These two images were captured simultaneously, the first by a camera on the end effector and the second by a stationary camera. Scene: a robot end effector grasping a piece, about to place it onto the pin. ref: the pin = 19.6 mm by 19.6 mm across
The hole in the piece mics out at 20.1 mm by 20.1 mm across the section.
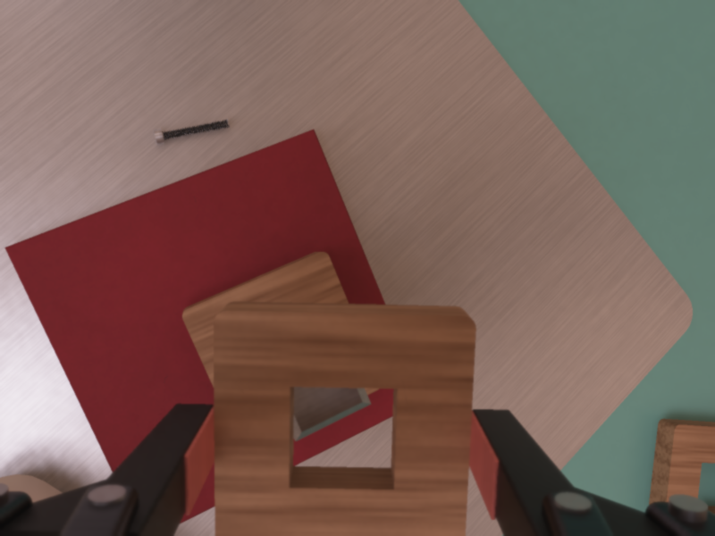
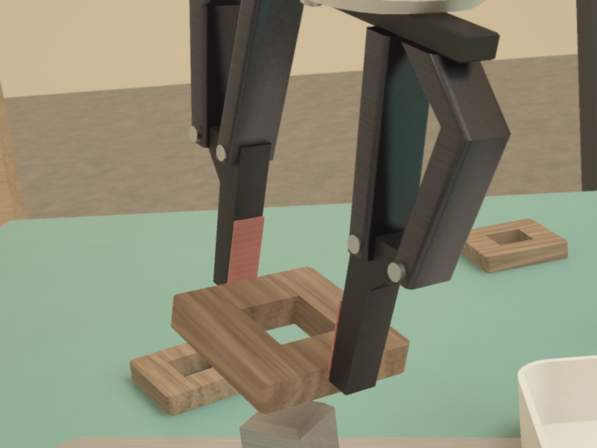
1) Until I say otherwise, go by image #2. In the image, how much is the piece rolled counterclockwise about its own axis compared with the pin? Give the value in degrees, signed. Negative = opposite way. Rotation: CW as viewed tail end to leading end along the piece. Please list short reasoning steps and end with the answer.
Across its leading end, its midline runs from (212, 367) to (353, 330)
Matched to the pin, that would run from (237, 384) to (328, 316)
So it's rolled about 23° clockwise
So: -23
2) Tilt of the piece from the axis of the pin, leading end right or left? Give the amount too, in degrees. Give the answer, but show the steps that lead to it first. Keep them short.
Leading end at (286, 348)
10 mm back along its center line: (290, 317)
If it were straight, that would be at (282, 315)
The difference has a component of 8.2 px right
At about 3.63 px/mm, that's 8.2 / 3.63 = 2.3 mm
Its tail end leans asin(2.3 / 10) = 13° that way, so its leading end points left
So: 13° left
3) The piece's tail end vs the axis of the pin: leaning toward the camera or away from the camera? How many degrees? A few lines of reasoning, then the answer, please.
Leading end at (286, 348)
10 mm back along its center line: (290, 317)
If it were straight, that would be at (282, 315)
The difference has a component of 1.9 px toward the camera
At about 1.4 px/mm, that's 1.9 / 1.4 = 1.4 mm
Its tail end leans asin(1.4 / 10) = 8° that way, so its leading end points away from the camera
So: 8° toward
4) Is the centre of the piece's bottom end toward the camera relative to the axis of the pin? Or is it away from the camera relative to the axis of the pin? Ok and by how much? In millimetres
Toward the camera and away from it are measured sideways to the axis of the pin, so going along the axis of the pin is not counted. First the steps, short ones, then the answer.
Image #2: leading end at (286, 348), pin at (286, 411)
Image #1: leading end at (343, 420), pin at (319, 386)
Let g be the gap along the axis, d the offset away from image #2's camera, and s the offset to the right in image #2
s ≈ 2.1 mm
In image #2 it looks 17.1 mm out along the axis: 0.89 g + 0.46 d = 17.1
In image #1 it looks 8.2 mm out along the axis: 0.28 g + 0.93 d + 0.25 s = 8.2
Solving: g = 17.7 mm, d = 2.9 mm
So: 2.9 mm away
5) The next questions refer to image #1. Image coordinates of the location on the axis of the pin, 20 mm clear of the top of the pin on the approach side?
(338, 406)
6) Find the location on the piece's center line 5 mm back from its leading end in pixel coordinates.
(342, 429)
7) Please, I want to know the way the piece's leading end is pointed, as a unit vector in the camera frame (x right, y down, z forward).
[-0.01, -0.14, 0.99]
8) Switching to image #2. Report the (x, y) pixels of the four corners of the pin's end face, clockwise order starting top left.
(248, 419), (277, 394), (324, 402), (295, 428)
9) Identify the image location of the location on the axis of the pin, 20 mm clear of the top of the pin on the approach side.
(278, 346)
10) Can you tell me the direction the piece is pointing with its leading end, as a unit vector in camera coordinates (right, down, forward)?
[-0.13, 0.90, 0.41]
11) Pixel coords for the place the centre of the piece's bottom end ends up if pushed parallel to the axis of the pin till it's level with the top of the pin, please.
(293, 405)
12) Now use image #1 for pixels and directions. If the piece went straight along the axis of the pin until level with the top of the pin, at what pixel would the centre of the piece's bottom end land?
(325, 400)
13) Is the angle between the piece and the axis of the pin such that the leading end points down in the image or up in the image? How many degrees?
7° up
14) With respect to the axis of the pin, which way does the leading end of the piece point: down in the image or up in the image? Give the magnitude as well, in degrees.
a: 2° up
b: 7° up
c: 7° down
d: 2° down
b
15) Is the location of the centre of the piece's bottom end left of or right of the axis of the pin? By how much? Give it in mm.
1.4 mm right
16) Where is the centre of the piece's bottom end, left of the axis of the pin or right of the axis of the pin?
Right
